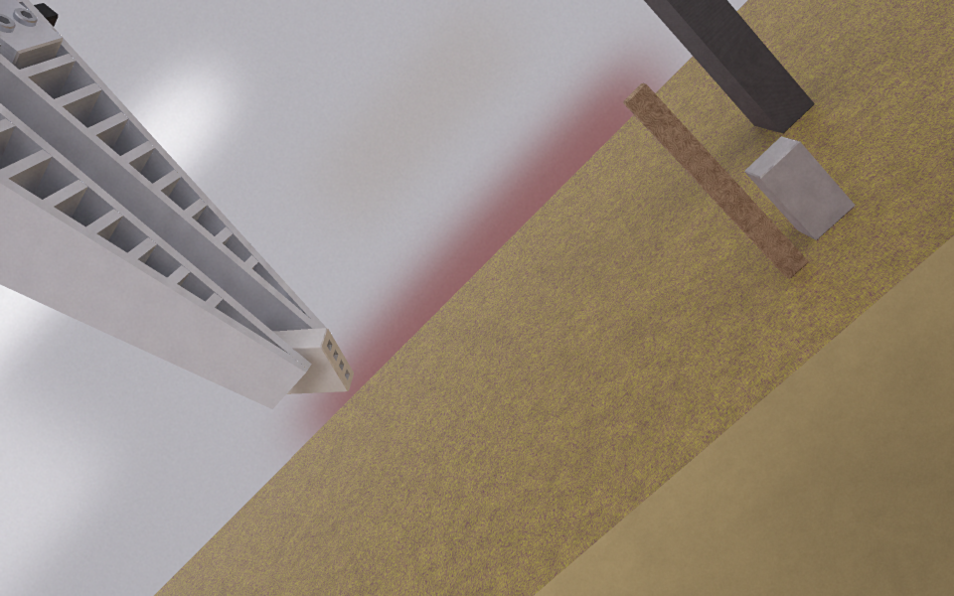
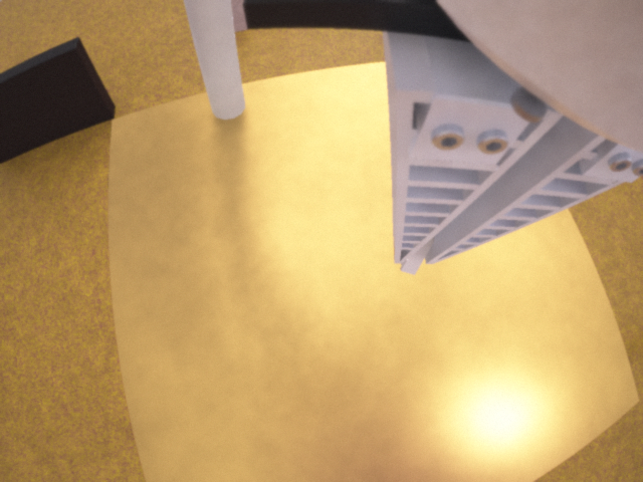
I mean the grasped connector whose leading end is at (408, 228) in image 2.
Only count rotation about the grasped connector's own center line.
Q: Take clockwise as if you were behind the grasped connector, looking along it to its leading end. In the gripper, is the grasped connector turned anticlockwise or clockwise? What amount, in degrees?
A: 18° clockwise
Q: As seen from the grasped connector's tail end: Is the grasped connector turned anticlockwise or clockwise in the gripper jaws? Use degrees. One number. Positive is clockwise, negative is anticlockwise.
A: +18
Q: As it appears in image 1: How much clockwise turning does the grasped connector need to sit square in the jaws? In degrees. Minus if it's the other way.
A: +18
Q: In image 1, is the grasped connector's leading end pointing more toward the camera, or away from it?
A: toward
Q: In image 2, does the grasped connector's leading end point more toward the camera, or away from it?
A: away
